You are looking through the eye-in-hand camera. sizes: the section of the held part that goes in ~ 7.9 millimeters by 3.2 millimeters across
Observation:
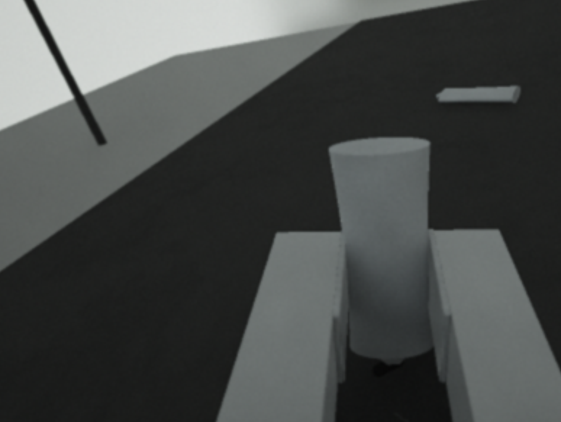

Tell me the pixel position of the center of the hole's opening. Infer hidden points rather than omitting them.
(388, 365)
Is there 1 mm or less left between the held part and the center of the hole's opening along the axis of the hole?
Yes
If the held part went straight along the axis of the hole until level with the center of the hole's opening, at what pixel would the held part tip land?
(393, 362)
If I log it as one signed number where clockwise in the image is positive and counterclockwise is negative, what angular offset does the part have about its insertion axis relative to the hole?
20°
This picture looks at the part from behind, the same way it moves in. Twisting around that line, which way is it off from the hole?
Clockwise.
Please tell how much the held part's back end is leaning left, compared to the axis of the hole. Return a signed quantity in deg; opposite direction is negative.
-9
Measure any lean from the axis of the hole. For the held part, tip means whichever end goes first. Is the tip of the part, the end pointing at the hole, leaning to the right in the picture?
No
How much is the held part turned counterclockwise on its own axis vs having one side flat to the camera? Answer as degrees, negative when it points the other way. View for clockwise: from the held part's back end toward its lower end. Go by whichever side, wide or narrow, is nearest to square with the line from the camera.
-1
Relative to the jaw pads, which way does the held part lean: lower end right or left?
Right
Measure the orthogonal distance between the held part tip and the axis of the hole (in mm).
1.4 mm
